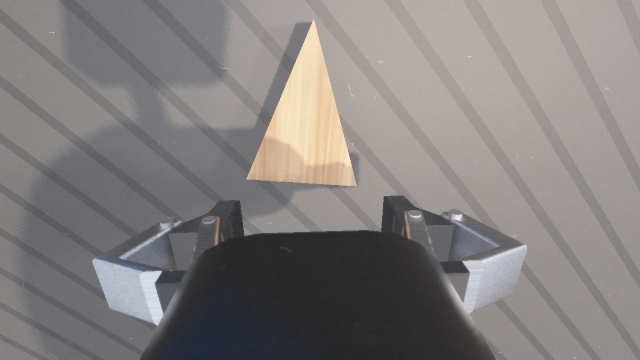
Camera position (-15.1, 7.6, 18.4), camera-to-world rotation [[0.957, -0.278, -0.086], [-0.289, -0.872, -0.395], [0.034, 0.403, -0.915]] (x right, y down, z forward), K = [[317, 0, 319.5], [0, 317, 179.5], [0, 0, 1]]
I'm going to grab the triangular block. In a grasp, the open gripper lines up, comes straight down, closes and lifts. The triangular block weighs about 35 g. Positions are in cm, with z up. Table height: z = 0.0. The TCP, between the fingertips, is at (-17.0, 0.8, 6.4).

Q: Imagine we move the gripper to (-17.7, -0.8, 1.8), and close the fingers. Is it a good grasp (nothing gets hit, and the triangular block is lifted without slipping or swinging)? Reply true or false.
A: false

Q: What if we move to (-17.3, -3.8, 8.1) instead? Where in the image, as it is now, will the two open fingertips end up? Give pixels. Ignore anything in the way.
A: (268, 325) and (404, 320)

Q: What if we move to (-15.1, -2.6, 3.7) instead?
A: (308, 234) and (418, 231)

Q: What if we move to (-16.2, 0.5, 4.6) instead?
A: (266, 201) and (391, 197)

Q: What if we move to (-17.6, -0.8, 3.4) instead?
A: (254, 217) and (366, 214)

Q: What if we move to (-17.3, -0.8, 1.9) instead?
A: (263, 202) and (367, 199)

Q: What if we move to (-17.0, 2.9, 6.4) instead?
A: (223, 176) and (371, 172)
